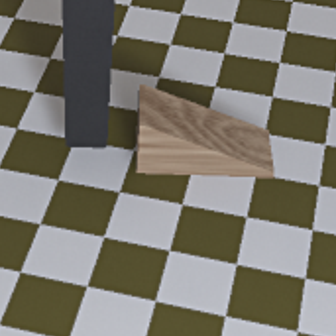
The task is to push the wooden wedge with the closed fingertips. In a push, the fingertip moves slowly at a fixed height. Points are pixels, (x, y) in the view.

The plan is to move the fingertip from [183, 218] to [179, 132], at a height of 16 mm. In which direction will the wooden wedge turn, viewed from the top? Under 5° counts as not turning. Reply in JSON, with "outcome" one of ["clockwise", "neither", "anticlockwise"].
{"outcome": "clockwise"}
